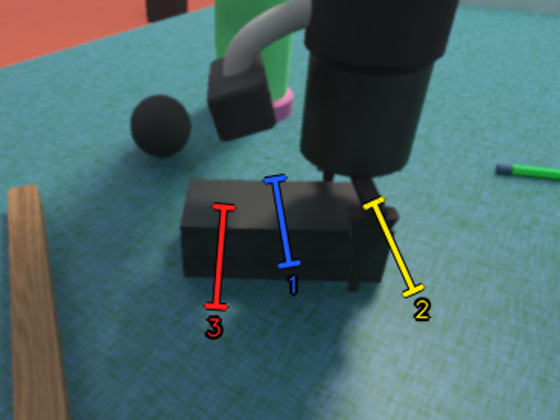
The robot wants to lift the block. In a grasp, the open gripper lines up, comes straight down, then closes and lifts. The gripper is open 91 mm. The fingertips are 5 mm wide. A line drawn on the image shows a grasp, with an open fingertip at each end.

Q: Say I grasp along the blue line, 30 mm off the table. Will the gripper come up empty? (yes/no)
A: no
